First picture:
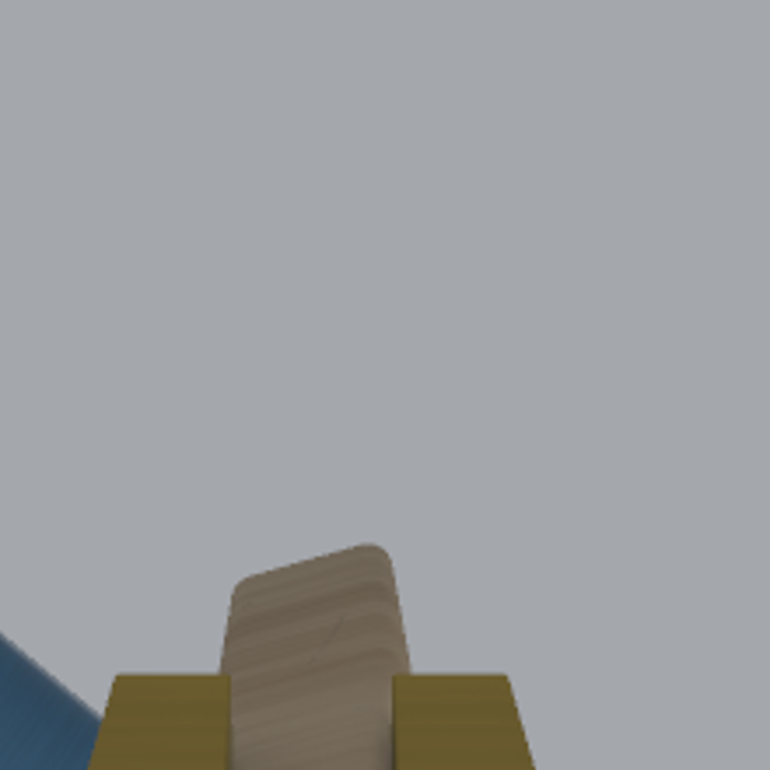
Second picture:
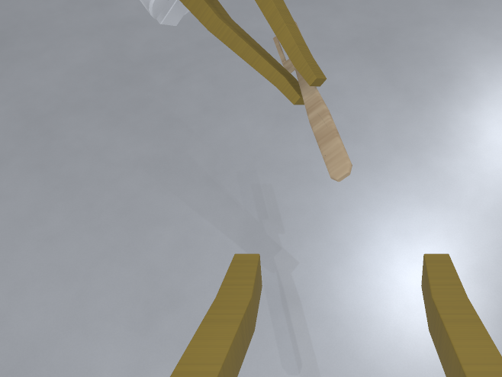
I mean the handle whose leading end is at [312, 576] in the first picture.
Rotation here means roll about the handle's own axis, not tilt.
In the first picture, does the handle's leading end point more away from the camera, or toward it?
away

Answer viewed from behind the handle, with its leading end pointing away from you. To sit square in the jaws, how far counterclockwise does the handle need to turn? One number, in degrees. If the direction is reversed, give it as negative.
-16

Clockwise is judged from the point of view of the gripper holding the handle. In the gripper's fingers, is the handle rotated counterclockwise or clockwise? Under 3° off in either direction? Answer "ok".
counterclockwise
